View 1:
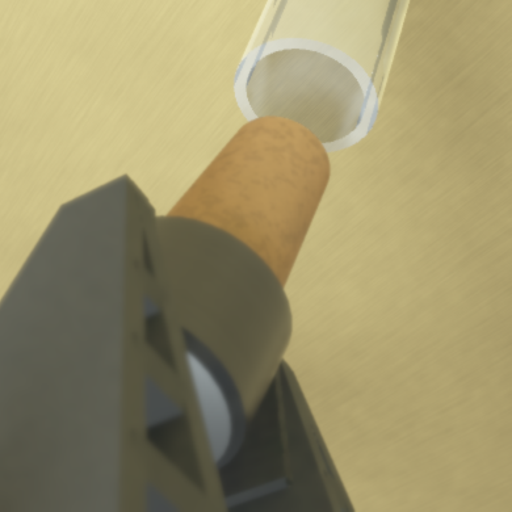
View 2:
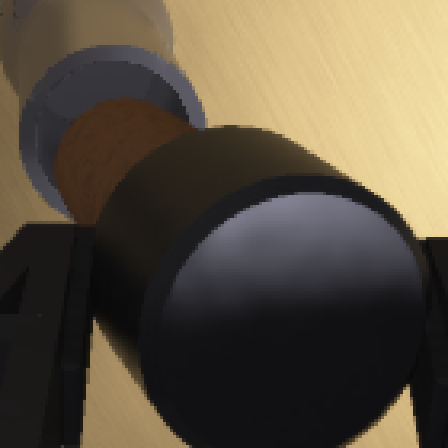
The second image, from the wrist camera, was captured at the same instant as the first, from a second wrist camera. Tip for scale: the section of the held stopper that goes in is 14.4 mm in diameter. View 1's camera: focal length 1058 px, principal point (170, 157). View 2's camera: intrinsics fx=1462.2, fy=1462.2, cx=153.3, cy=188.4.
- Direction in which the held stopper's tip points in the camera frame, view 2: [-0.29, -0.27, 0.92]
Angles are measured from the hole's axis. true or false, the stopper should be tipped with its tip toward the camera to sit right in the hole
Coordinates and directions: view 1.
true
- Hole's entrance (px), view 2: (113, 137)
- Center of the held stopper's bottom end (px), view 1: (279, 162)
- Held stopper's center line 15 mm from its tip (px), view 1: (235, 233)
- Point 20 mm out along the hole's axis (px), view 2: (128, 190)
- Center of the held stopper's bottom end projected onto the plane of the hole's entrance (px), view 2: (113, 135)
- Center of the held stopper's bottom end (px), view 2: (121, 165)
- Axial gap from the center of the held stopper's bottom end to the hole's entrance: 12.1 mm
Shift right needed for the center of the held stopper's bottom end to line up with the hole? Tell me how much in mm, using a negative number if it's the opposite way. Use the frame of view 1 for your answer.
0.2
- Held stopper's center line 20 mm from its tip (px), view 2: (191, 231)
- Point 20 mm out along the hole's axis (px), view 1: (264, 209)
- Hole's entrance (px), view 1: (304, 97)
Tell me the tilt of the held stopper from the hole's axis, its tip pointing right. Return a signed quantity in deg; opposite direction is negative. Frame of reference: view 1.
7
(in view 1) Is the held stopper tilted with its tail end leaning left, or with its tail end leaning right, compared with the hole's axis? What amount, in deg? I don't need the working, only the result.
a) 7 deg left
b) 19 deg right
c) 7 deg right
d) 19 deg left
a
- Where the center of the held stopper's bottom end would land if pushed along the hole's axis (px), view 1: (303, 98)
